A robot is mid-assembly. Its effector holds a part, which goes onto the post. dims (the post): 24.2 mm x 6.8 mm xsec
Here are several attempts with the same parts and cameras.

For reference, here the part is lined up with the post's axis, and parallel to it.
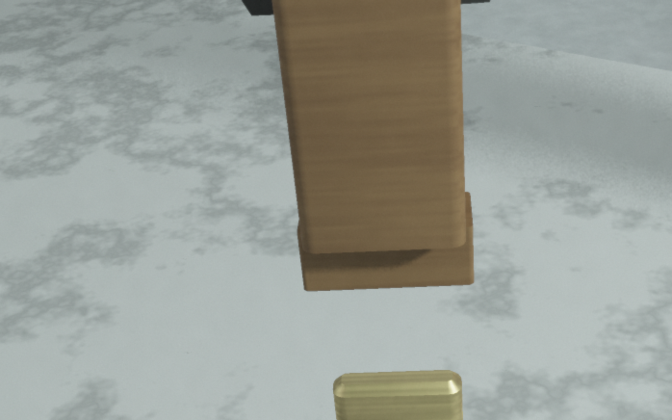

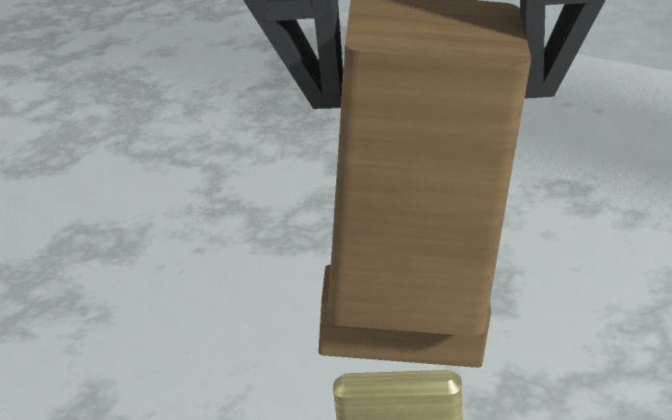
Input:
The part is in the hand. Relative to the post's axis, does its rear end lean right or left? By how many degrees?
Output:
right, 8 degrees
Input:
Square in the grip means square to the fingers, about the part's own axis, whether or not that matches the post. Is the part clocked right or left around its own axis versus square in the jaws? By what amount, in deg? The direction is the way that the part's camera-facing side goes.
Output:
0 degrees
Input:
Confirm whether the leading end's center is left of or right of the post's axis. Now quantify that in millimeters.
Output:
right, 1 mm
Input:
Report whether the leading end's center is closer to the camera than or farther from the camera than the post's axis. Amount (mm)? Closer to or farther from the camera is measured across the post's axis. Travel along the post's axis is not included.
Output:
closer, 2 mm
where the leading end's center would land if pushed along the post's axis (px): (403, 383)
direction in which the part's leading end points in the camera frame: [-0.07, 0.81, 0.58]
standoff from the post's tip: 10 mm

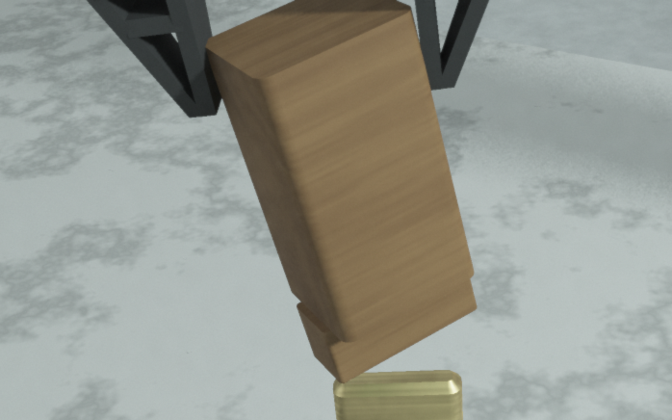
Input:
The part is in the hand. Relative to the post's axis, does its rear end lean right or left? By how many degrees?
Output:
left, 10 degrees
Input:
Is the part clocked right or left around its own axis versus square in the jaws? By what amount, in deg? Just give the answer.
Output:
right, 31 degrees
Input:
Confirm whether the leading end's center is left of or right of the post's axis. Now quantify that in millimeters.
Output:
0 mm
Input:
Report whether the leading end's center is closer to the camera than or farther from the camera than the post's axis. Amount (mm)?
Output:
0 mm
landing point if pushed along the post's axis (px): (398, 377)
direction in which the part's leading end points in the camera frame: [0.25, 0.79, 0.56]
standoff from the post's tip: 10 mm

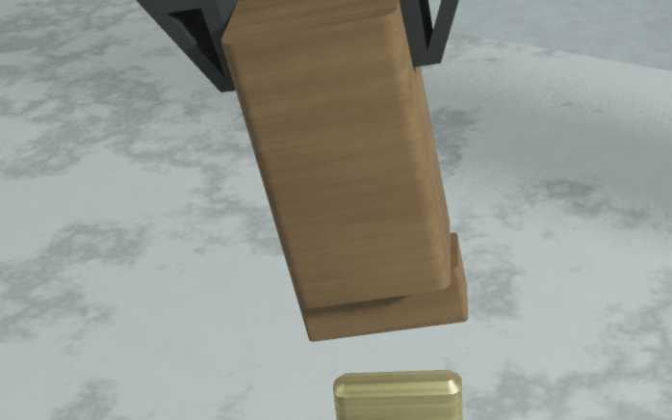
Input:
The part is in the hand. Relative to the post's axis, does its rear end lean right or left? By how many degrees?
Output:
left, 8 degrees
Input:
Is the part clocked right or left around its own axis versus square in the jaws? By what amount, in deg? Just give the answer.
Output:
right, 6 degrees
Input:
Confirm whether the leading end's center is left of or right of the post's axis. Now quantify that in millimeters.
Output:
left, 1 mm
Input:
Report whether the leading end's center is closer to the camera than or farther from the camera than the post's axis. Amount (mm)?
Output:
farther, 3 mm
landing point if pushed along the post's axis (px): (392, 366)
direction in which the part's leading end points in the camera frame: [0.20, 0.81, 0.55]
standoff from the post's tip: 12 mm
